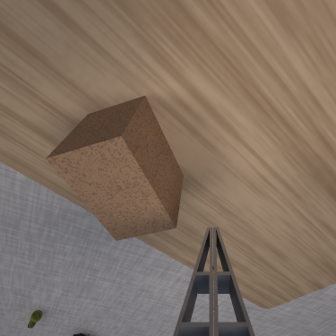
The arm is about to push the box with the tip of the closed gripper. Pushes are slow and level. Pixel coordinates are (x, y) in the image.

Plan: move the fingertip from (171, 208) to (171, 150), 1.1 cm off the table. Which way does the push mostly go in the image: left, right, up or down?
up

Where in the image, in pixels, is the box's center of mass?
(130, 169)

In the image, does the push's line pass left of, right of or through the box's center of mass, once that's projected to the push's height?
Right of it

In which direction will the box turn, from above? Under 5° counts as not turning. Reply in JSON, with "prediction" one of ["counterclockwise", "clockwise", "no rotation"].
{"prediction": "counterclockwise"}
